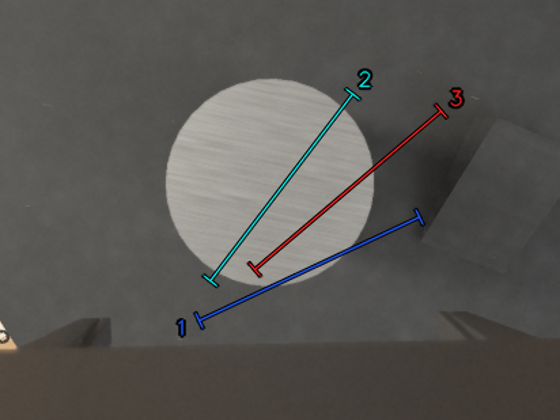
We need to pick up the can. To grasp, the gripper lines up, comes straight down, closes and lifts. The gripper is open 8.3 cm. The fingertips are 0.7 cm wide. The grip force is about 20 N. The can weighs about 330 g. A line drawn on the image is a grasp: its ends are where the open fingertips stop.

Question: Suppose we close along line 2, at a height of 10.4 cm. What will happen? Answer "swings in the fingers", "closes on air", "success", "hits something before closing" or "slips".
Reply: success
